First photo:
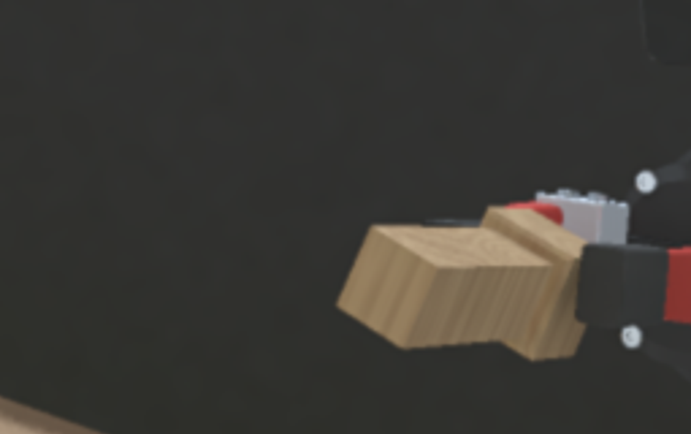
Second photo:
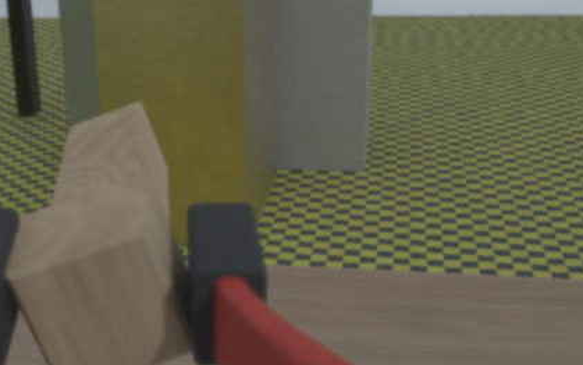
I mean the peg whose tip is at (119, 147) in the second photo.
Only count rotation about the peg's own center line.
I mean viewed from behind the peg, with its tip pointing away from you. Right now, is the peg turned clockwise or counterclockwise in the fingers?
Counterclockwise

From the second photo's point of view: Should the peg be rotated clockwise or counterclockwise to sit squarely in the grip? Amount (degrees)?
Clockwise, 20°
